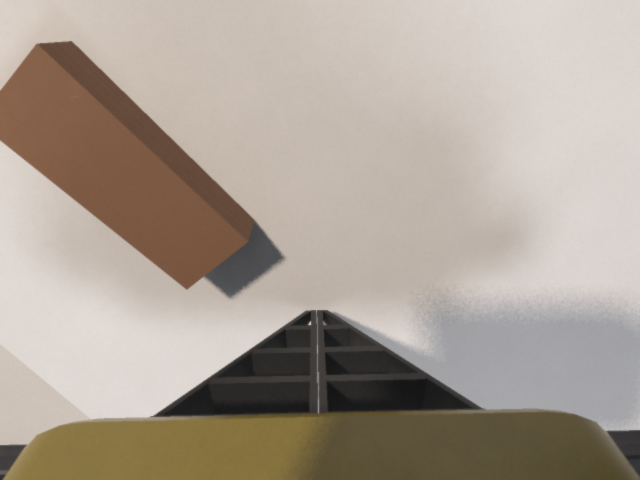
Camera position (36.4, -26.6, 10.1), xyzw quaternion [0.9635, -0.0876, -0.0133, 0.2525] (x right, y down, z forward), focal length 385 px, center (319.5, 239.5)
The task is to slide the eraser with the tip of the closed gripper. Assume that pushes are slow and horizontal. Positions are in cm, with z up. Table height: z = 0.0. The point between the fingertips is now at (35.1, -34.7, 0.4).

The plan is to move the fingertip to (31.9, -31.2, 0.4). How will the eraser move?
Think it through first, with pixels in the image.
The push goes from (316, 315) to (185, 238).
In the image, it goes mostly left.
The center of mass is at (134, 177). Projected to the push's height, it's at (138, 174).
The push's line passes below the center of mass.
Pushing left, below the center of mass, turns it clockwise.
Answer: It slides, and turns clockwise by about 15° (seen from above).
